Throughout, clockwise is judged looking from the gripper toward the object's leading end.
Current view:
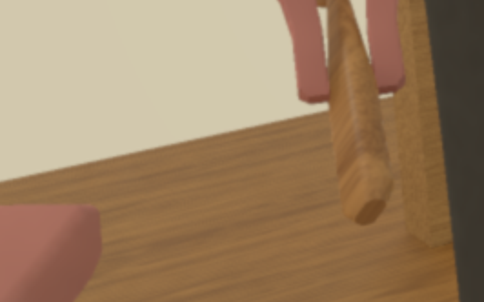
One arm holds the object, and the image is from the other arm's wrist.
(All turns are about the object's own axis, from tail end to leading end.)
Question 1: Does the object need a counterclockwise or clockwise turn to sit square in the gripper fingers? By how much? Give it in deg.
clockwise, 30.2°
